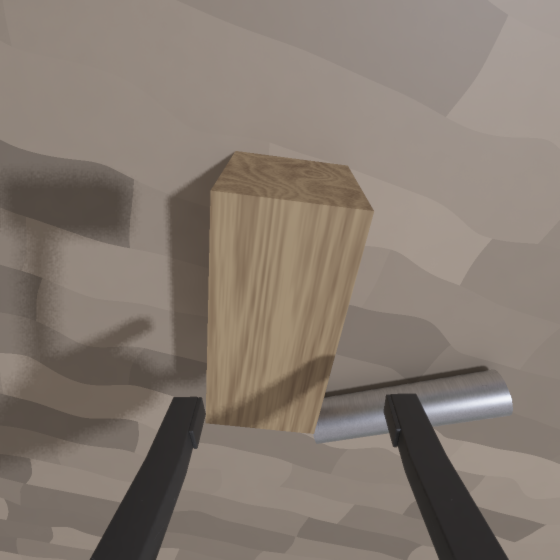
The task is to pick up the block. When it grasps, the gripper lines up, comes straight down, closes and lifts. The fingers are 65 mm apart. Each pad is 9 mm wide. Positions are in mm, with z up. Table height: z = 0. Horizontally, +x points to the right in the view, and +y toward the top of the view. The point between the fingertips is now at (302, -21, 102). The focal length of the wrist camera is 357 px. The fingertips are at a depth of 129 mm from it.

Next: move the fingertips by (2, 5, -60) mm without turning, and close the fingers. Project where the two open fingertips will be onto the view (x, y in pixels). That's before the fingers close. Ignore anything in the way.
(232, 300) and (362, 296)

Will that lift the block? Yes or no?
No

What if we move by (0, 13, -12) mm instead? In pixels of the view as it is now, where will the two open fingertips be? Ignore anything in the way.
(206, 355) and (382, 352)

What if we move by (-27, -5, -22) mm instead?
(152, 369) and (305, 366)

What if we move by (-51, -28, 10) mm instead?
(75, 472) and (243, 472)
